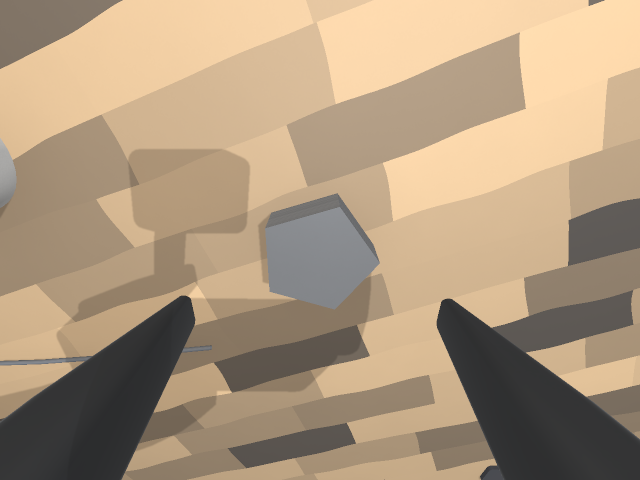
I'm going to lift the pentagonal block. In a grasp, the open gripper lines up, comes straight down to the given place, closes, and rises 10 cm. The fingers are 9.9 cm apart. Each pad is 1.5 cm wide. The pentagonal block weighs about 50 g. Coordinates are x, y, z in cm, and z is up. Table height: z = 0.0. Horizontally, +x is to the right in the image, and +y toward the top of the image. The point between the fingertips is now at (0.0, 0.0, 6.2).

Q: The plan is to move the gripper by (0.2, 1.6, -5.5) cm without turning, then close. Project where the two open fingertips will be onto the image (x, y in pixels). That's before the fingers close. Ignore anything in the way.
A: (229, 218) and (411, 221)

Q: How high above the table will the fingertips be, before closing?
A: 0.8 cm

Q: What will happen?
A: It's held firmly, and lifts cleanly.

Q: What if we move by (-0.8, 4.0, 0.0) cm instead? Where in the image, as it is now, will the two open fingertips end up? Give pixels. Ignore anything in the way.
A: (147, 216) and (435, 220)

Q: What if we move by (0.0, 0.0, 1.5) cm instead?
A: (177, 336) and (453, 338)

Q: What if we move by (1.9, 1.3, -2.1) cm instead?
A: (248, 255) and (471, 258)

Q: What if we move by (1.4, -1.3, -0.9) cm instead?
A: (236, 318) and (457, 321)
